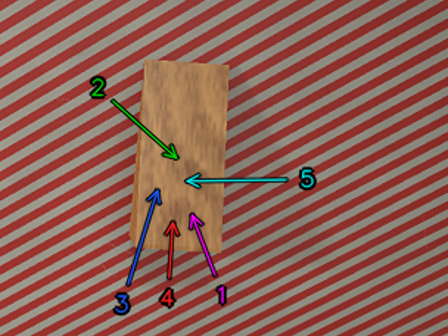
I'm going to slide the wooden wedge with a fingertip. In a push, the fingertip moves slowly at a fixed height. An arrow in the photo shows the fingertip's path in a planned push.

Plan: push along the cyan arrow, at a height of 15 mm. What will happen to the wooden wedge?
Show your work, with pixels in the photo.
The push goes from (286, 179) to (187, 181).
In the photo, it goes mostly left.
The center of mass is at (177, 179).
The push's line passes through the center of mass.
Pushing left, through the center of mass, slides it with almost no turn.
Answer: It slides along with almost no turn.
